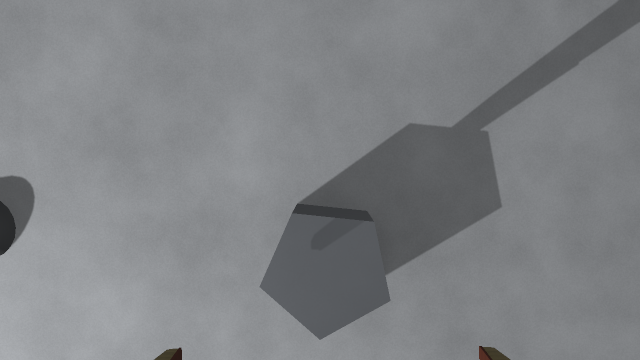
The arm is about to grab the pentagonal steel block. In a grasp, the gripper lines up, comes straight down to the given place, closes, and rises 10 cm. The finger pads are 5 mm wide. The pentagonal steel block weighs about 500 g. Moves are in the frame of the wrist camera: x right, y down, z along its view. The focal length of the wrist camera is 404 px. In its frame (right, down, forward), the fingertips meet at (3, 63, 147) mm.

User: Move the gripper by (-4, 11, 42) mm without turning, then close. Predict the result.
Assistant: The fingers miss it, and close on air.
